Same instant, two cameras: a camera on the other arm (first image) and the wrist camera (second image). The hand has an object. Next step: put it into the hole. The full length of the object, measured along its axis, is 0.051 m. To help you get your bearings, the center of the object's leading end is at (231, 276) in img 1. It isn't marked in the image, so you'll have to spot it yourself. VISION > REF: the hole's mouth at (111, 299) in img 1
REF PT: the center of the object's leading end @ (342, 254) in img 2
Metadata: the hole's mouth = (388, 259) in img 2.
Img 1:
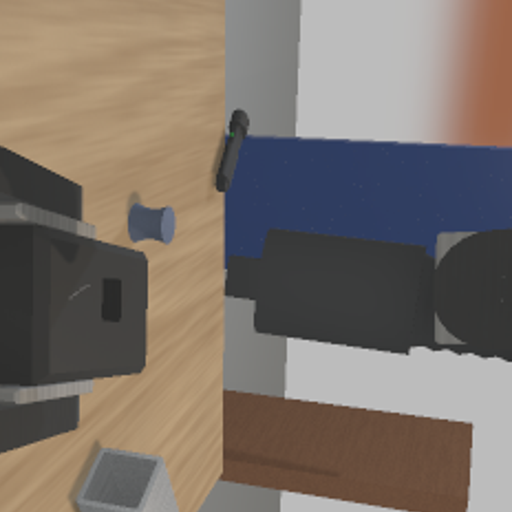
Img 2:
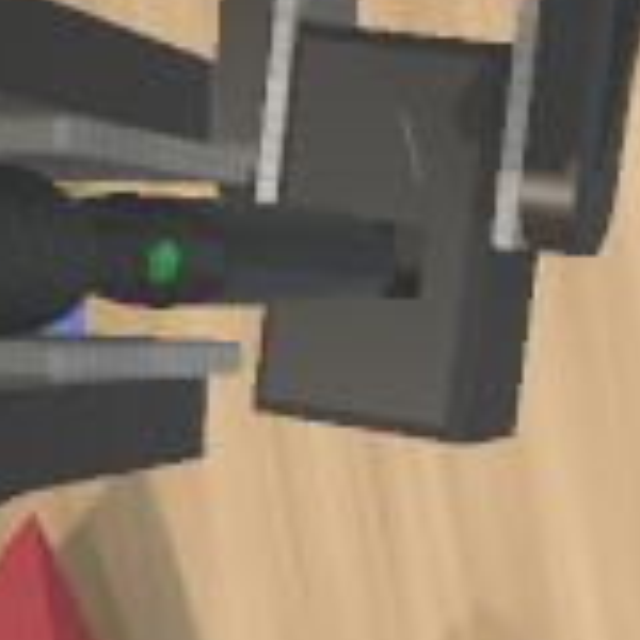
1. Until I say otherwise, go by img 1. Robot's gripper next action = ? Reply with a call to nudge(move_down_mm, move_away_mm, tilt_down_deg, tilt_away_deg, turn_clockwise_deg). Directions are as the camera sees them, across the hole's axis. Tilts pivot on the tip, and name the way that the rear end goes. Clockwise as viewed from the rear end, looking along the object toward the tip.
nudge(3.8, 0.1, -6, -2, 1)
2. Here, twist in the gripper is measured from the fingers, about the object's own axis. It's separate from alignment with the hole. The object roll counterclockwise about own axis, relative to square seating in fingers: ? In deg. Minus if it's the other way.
-5
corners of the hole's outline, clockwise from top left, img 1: (102, 276), (121, 279), (120, 322), (101, 321)
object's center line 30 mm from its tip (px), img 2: (110, 249)
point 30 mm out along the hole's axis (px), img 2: (237, 247)
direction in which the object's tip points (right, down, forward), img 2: [0.37, -0.08, 0.93]
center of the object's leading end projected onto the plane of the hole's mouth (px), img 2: (428, 261)
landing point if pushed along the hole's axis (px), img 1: (111, 274)
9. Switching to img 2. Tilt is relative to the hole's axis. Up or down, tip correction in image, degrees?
Down 2°
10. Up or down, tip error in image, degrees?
Up 2°
